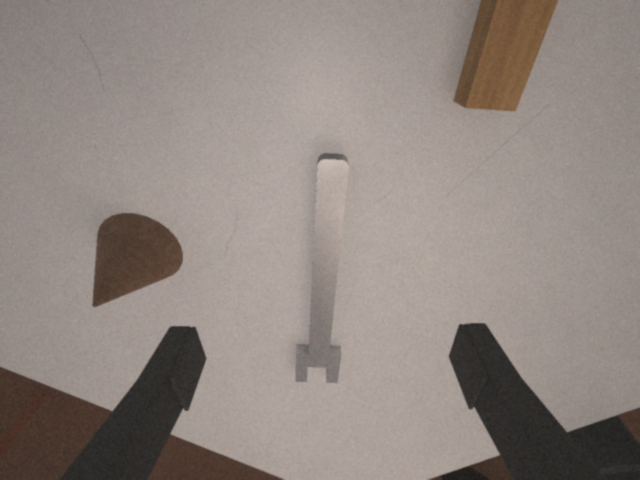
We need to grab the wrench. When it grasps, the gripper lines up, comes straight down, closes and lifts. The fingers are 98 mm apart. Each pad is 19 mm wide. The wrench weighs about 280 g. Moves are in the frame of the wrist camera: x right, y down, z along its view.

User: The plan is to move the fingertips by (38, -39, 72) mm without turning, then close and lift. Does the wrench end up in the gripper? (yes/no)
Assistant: yes

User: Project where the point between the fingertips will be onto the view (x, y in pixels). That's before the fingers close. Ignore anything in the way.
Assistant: (385, 241)

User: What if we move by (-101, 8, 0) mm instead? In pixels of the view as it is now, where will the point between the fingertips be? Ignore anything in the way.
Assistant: (67, 361)

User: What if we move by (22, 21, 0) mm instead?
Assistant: (384, 395)

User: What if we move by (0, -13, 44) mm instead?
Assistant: (324, 289)

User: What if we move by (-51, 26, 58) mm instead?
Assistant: (235, 354)

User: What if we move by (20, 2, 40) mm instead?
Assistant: (364, 319)

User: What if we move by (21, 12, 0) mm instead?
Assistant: (380, 372)

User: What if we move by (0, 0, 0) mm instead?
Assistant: (327, 341)
